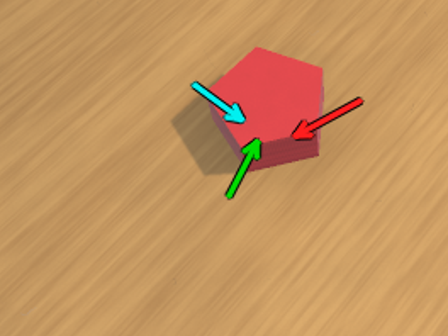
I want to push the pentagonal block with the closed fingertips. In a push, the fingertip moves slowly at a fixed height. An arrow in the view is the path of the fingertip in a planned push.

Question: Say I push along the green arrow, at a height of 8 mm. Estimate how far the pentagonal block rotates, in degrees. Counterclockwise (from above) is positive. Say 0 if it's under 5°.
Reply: 0
